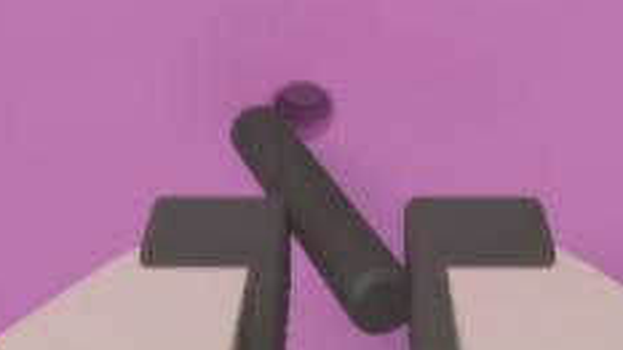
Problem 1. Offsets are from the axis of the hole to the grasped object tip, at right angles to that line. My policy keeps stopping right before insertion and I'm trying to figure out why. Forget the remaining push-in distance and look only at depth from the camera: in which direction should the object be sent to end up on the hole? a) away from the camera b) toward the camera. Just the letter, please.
b

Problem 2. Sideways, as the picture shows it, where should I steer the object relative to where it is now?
Further right

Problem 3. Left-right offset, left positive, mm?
3.6 mm

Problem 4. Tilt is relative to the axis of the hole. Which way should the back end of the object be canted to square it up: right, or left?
It should be canted left.

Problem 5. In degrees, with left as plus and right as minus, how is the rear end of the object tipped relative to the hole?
-17°
